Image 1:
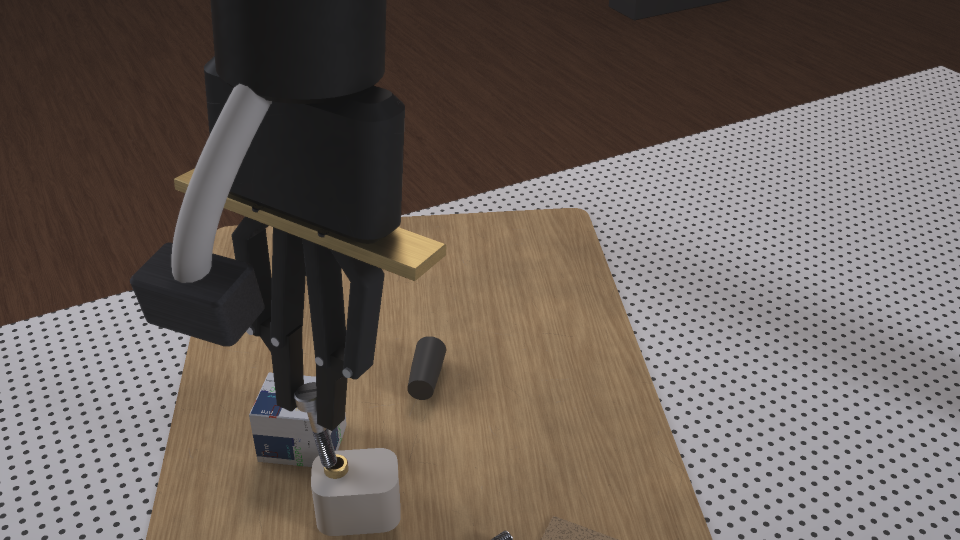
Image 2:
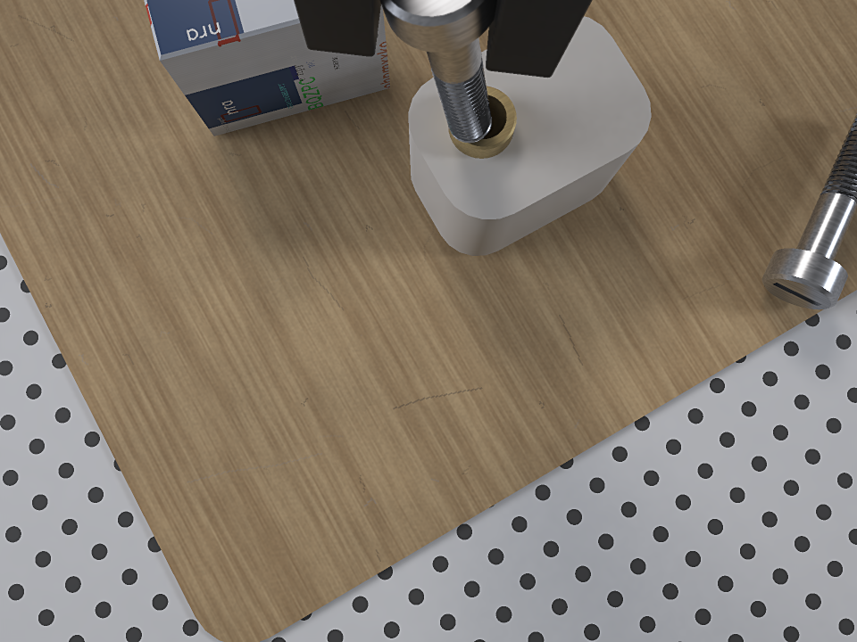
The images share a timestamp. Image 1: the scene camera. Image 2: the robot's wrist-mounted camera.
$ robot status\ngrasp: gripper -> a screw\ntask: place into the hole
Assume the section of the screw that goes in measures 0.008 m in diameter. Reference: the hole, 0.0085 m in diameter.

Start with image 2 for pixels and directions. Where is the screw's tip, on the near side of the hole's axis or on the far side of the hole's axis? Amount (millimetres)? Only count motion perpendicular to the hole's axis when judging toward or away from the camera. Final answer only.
2 mm to the near side
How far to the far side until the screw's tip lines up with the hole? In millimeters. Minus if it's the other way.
+2
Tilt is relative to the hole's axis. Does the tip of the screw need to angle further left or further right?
Further left
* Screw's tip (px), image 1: x=329, y=462
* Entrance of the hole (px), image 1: x=335, y=463
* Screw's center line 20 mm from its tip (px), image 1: x=320, y=432
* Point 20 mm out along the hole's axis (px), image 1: x=332, y=434
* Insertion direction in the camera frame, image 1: [-0.01, 0.82, 0.58]
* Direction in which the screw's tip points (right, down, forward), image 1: [0.13, 0.85, 0.51]
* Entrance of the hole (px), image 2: x=483, y=116
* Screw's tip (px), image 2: x=470, y=123
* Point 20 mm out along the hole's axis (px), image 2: x=493, y=63
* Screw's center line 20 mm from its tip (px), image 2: x=457, y=68
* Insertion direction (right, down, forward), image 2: [-0.01, 0.14, 0.99]
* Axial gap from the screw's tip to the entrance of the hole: 1 mm
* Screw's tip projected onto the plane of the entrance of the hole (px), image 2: x=469, y=124
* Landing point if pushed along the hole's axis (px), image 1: x=329, y=463
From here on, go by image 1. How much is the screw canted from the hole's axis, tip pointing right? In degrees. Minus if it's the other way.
+6.7
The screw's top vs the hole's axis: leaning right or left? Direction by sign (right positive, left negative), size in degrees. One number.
-6.7
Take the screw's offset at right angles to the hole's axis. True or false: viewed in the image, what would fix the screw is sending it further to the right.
True
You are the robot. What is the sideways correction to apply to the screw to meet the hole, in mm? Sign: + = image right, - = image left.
+3 mm
